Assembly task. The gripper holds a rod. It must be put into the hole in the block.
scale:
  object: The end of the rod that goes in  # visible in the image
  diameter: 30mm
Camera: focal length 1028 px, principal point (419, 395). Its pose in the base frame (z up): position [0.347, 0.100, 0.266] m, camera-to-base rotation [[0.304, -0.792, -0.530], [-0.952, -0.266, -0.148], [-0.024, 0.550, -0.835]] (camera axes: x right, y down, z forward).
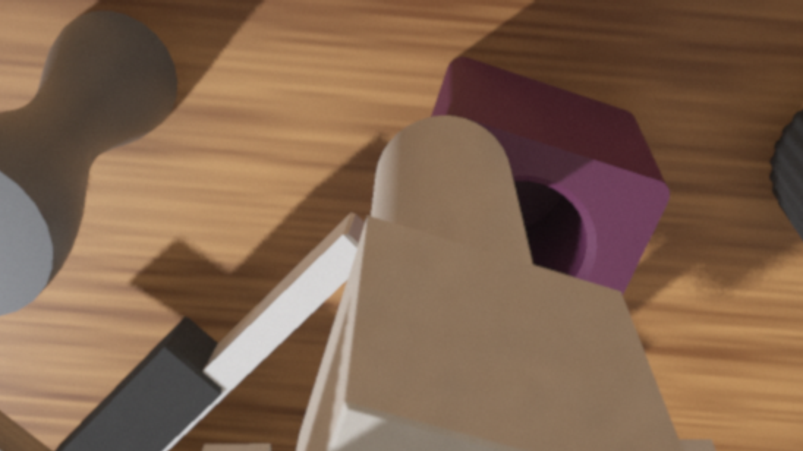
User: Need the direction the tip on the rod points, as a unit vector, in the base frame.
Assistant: [-0.05, 0.01, -1.00]
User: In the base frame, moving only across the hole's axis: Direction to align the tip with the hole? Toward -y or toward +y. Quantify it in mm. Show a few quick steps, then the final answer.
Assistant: Move to the right ≈ 15.7 mm, along [0.39, -0.92, 0.00]
Move away from the viewer ≈ 18.0 mm, along [-0.92, -0.39, 0.00]
y: 15.7 × -0.92 + 18.0 × -0.39 = -21.5 mm
Answer: -y, 21.5 mm
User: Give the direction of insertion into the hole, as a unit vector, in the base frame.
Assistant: [0.00, 0.00, -1.00]
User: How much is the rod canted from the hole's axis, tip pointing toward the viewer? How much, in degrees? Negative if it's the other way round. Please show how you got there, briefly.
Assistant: If it were straight, the rod would be seen about 22° from end-on
It's seen about 19° from end-on
Its rear end leans 22 - 19 = 3° toward the viewer, so its tip points away from the viewer
Answer: -3
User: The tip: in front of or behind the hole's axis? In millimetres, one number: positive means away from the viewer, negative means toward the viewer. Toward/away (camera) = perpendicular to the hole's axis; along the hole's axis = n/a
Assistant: -18.0
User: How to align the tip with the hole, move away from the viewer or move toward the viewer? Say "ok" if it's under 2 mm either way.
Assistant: away
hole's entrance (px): (517, 250)
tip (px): (443, 183)
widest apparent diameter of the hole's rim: 141 px
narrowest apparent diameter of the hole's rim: 126 px
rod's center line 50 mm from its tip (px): (448, 276)
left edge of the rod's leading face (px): (376, 189)
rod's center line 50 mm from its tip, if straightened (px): (442, 287)
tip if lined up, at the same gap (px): (517, 251)
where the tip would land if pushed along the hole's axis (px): (443, 181)
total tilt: 3°
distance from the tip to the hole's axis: 23.9 mm
